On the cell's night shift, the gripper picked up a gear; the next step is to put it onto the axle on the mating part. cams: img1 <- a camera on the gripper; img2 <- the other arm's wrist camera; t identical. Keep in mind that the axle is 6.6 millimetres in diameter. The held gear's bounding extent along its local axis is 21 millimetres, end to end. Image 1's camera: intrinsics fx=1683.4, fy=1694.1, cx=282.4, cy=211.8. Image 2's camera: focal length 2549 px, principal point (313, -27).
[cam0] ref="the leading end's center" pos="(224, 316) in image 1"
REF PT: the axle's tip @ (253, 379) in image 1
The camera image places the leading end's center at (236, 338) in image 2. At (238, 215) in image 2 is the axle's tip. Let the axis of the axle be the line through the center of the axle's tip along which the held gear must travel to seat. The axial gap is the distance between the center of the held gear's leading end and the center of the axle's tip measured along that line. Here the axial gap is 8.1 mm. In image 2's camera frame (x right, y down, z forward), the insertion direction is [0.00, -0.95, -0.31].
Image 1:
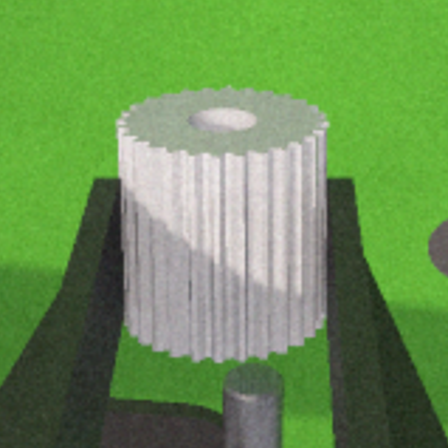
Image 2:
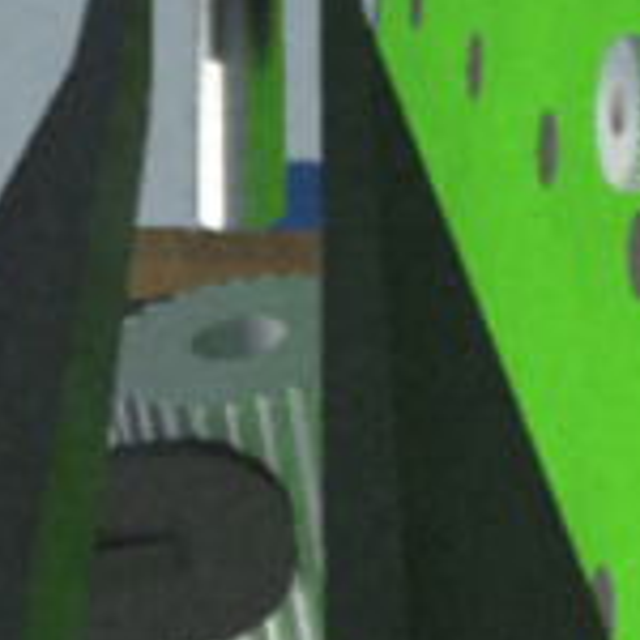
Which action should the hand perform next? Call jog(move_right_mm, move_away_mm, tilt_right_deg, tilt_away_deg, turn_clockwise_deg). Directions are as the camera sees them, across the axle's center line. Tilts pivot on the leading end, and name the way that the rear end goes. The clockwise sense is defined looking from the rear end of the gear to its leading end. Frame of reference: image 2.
jog(0.2, 3.0, -9, 1, 0)
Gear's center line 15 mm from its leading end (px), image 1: (223, 180)
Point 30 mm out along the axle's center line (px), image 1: (254, 128)
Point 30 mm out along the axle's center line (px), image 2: (242, 587)
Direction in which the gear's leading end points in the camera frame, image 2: [-0.16, -0.94, -0.30]
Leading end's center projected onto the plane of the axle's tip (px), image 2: (235, 232)
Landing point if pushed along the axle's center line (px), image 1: (225, 379)
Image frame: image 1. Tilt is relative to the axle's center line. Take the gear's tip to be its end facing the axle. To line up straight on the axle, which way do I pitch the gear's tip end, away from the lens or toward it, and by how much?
Away from the lens, 9°
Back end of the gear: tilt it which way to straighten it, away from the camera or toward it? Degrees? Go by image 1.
Toward the camera, 9°
